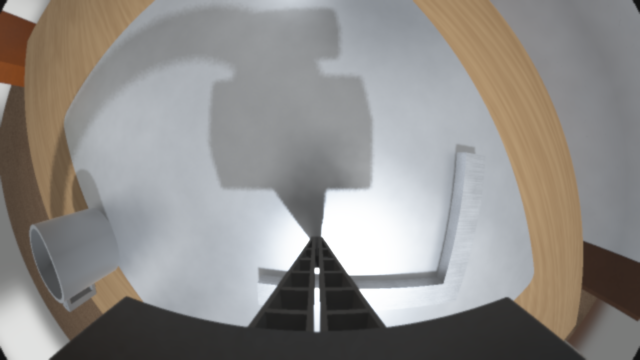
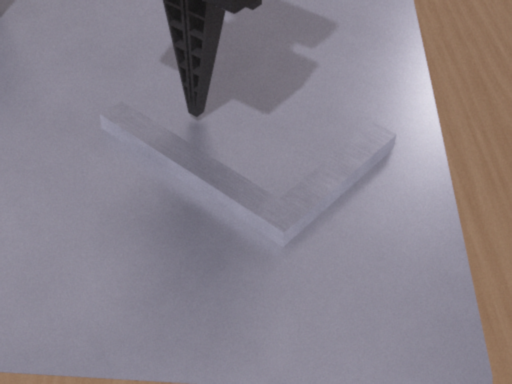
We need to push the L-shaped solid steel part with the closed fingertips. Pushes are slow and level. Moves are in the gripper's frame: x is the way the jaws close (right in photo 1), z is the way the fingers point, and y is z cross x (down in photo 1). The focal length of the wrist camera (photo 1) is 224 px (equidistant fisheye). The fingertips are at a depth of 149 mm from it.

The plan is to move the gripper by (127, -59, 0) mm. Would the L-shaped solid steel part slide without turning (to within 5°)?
No.

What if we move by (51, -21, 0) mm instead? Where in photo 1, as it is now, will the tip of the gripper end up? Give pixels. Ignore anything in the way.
(390, 211)

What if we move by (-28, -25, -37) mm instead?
(262, 221)
